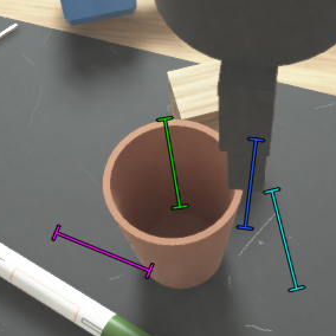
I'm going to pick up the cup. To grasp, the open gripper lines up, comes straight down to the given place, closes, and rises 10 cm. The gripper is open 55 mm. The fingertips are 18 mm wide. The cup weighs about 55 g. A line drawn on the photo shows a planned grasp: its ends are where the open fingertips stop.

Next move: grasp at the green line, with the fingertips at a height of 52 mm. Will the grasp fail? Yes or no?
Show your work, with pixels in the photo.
Open fingertips: (164, 118) and (179, 207)
Way in: clear.
The fingers overlap it by 36 mm from their tips.
Width at the pads: 8 mm
Once gripped, the pads press on it about 10° from head-on.
Weight: about 55 g
Center of mass: (177, 219), 31 mm horizontally from the middle of where it's gripped
The pads can hold that.
Answer: No
